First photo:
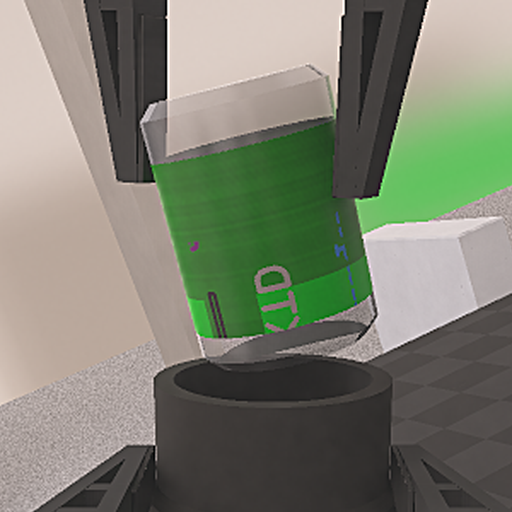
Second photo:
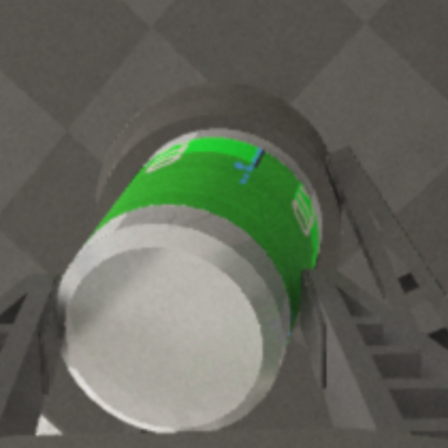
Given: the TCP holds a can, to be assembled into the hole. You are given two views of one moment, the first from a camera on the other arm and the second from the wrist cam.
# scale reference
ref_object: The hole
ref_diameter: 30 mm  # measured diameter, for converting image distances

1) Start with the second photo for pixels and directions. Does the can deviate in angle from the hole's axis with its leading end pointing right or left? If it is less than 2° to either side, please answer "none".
Right
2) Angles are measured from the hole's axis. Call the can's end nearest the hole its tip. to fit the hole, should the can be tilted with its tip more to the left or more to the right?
left
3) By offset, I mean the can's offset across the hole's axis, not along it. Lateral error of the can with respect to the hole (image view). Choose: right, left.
Right
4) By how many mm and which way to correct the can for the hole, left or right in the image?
1.4 mm left
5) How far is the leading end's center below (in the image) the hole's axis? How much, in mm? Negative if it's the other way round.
-4.1
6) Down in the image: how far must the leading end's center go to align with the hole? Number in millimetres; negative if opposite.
4.1
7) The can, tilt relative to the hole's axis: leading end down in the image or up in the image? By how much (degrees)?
Up, 8°
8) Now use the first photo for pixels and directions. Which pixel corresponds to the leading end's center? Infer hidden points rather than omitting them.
(292, 344)
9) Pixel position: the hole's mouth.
(273, 377)
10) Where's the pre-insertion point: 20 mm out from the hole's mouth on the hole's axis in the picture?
(273, 242)
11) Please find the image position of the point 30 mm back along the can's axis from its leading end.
(245, 145)
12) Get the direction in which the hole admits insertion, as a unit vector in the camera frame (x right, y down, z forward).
[0.00, 0.95, 0.30]
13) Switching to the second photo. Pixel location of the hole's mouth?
(217, 238)
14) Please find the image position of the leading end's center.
(227, 218)
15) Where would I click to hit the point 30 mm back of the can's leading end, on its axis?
(179, 309)
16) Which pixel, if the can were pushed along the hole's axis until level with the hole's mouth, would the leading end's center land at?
(227, 210)
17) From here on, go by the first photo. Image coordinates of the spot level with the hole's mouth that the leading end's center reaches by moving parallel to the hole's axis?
(292, 372)
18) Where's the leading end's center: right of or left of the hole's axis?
Right
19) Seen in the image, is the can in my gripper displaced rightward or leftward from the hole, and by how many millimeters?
Rightward, 2.9 mm
